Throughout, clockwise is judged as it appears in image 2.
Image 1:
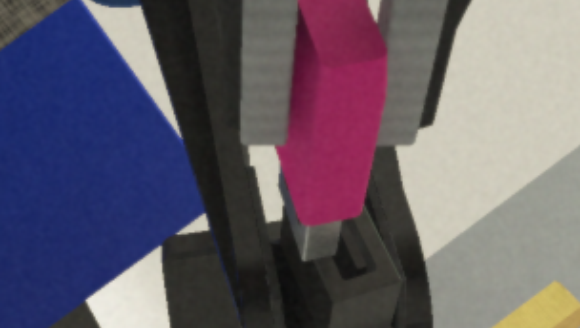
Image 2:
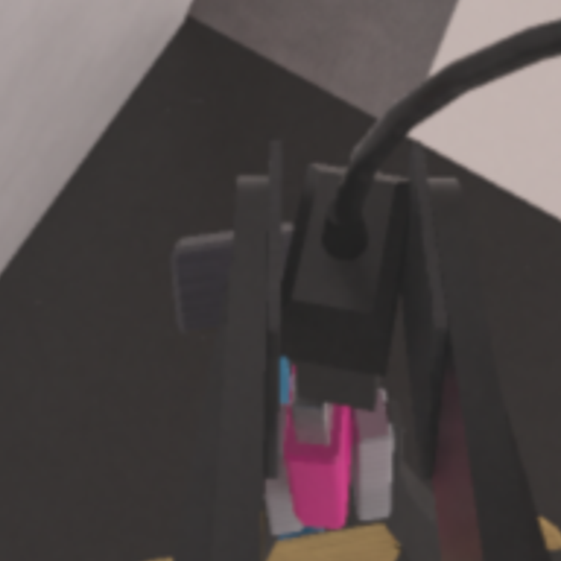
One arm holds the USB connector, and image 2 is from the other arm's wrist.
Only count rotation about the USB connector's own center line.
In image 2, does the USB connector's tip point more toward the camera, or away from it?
Toward
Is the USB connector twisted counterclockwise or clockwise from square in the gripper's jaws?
Clockwise
